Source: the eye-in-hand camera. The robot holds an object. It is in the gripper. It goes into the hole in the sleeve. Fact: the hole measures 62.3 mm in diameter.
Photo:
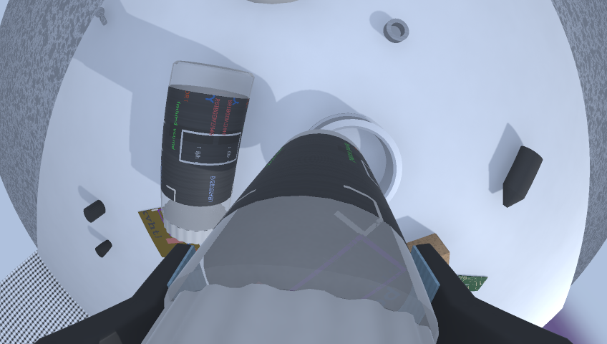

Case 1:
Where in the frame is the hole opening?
[350, 174]

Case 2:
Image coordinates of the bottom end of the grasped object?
[319, 175]

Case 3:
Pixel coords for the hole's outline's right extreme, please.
[393, 162]

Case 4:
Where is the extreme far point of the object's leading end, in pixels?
[330, 213]

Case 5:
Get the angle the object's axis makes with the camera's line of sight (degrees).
20

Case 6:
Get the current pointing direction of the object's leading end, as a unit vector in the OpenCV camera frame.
[0.11, -0.33, 0.94]

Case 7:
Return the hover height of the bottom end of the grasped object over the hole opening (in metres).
0.020

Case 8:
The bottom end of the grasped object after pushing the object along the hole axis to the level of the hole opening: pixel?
[319, 165]

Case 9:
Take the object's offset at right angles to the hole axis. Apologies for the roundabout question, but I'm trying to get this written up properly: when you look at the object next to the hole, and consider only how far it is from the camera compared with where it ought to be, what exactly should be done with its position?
Move it farther from the camera

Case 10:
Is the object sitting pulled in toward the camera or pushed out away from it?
Pulled in toward the camera, 12 mm.

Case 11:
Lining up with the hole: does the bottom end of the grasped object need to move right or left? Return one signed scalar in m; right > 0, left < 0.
0.019

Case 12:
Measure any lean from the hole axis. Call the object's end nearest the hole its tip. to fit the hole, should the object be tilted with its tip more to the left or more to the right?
left

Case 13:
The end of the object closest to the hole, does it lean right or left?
It leans right.

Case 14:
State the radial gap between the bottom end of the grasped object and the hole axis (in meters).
0.022
